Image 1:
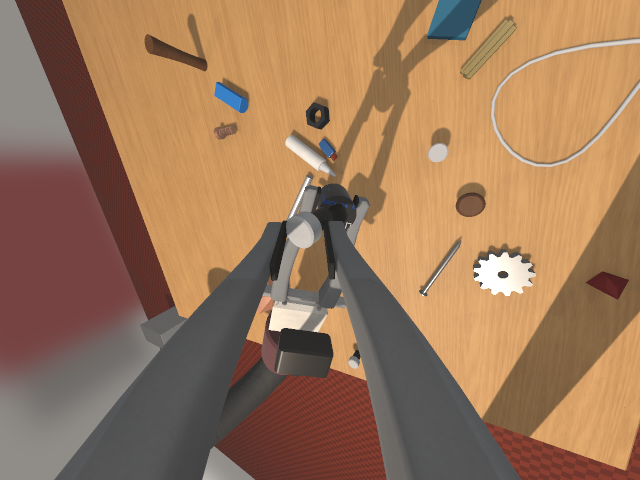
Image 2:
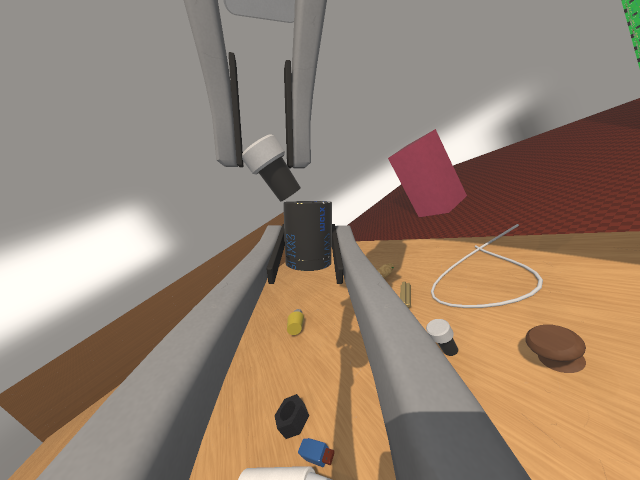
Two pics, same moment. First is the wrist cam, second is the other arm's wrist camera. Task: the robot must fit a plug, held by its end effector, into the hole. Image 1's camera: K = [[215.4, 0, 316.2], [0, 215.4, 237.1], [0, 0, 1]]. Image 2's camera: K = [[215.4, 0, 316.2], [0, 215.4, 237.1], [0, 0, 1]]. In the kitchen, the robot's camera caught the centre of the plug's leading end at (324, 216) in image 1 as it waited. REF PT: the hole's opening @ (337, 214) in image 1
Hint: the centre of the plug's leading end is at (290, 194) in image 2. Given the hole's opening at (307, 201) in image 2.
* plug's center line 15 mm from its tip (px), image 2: (270, 165)

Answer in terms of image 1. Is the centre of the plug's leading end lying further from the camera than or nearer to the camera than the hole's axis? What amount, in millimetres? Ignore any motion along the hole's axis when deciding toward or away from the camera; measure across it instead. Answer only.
2.0 mm nearer

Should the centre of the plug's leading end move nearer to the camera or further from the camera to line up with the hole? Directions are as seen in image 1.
further
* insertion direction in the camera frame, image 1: [-0.02, -0.46, 0.89]
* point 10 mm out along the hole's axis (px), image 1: (339, 221)
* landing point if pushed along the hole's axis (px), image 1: (323, 214)
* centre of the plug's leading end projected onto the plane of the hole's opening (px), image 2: (290, 202)
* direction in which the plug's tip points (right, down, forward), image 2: [0.54, 0.78, 0.31]

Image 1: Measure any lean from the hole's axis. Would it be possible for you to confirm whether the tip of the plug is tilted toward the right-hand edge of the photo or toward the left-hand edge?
It is tilted toward the right-hand edge.

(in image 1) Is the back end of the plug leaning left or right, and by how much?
Left, 33°

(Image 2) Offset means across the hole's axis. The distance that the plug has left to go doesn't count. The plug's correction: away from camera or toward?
Away from the camera.
